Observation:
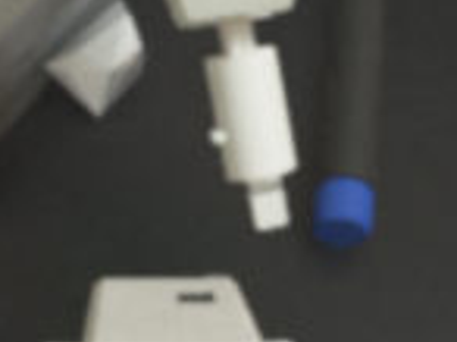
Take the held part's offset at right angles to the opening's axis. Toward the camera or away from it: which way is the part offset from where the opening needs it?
Away

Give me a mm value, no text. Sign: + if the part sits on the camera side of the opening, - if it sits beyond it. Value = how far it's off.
-5

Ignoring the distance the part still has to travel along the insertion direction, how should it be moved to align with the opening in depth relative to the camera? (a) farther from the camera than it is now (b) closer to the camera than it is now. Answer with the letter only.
b

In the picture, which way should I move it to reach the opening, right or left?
left

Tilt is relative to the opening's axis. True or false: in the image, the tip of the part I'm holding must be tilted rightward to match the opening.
False

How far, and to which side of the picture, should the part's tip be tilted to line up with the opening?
10° to the left
